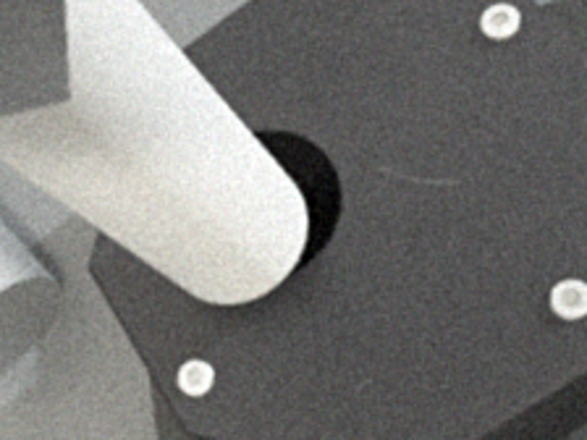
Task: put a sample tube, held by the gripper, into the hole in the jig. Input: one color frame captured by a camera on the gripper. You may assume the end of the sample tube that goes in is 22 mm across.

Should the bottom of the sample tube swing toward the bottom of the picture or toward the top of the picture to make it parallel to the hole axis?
Up
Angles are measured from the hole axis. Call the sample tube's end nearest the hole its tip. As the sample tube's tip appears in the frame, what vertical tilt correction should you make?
Tip tilted up
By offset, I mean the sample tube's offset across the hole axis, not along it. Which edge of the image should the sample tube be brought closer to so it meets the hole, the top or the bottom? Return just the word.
top
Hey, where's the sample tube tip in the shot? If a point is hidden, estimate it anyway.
(235,233)
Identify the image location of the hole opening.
(262,204)
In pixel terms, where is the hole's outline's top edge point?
(259,130)
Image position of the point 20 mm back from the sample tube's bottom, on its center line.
(183,186)
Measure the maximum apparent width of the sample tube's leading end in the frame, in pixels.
135 px
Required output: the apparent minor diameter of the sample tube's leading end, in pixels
118 px
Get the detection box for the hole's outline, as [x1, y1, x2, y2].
[185, 130, 342, 281]
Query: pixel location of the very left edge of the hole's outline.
(185,213)
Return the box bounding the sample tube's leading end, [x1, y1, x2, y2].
[174, 170, 300, 297]
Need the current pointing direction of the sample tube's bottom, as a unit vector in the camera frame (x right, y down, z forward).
[0.43, 0.25, 0.87]
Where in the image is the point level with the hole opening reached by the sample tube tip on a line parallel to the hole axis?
(242,241)
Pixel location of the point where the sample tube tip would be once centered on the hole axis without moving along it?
(255,195)
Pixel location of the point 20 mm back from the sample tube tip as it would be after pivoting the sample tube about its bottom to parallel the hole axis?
(196,188)
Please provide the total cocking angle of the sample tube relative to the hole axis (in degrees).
5 deg
